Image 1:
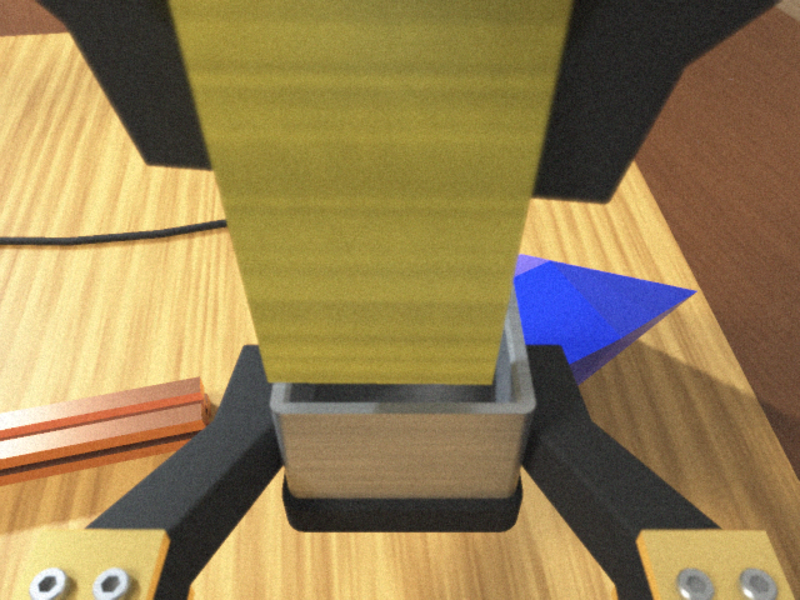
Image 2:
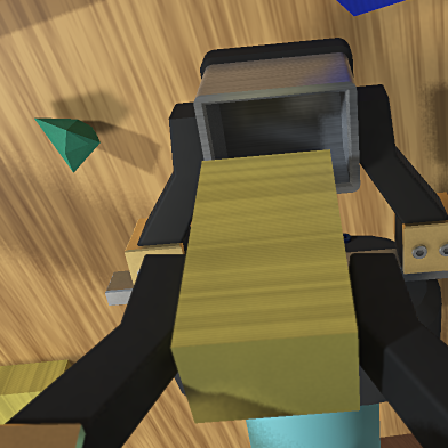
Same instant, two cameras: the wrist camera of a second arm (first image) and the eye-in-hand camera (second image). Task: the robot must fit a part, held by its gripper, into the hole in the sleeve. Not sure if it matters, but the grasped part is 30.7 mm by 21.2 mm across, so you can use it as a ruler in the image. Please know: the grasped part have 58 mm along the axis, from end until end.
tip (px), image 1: [381, 322]
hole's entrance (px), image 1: [402, 337]
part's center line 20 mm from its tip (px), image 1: [379, 223]
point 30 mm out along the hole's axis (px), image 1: [403, 187]
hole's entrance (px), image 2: [280, 146]
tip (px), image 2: [270, 191]
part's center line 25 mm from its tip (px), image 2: [270, 256]
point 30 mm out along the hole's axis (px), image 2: [279, 204]
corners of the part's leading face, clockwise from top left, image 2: [202, 161], [329, 149], [333, 220], [216, 230]
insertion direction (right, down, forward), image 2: [-0.01, -0.54, 0.84]
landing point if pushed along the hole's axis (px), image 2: [271, 171]
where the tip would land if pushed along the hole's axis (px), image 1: [383, 370]
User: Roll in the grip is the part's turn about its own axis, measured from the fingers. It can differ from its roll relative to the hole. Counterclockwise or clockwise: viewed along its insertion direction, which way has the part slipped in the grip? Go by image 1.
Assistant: It has slipped counterclockwise in the grip.
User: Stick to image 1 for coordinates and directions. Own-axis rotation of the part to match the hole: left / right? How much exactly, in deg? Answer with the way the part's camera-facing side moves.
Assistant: right, 0.3 degrees
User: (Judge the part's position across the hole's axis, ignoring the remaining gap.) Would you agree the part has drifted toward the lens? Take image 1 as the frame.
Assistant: Yes
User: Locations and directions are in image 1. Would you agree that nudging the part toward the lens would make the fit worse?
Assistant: Yes
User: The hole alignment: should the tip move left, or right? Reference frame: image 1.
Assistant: right
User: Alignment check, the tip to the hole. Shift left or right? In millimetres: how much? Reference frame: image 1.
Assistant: right, 3.2 mm
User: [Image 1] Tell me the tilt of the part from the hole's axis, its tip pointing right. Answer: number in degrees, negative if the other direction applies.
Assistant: -0.4
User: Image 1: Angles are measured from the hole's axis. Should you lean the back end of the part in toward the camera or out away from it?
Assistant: away
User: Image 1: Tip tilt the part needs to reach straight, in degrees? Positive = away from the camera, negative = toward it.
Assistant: -5.8°
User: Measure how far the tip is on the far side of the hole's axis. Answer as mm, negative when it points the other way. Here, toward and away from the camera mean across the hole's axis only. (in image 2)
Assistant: +7.5
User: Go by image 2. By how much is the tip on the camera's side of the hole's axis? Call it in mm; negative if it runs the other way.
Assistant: -7.5
